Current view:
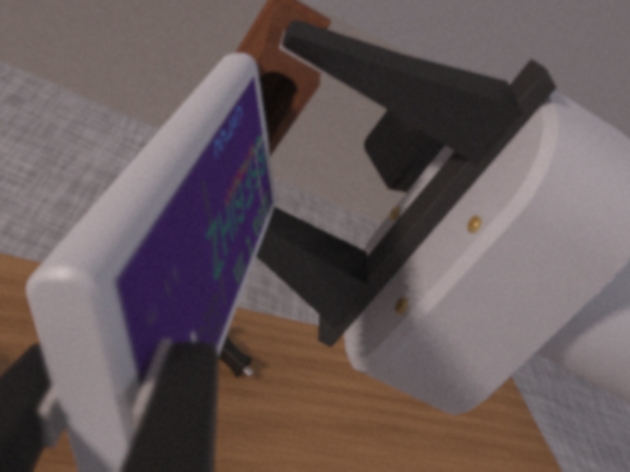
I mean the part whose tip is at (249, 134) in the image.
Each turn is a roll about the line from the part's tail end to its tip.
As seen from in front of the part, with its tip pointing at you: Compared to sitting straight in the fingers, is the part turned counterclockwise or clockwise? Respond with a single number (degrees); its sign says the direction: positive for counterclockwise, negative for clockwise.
-6
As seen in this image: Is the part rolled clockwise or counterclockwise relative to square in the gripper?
counterclockwise
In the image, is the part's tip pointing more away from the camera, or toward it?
away
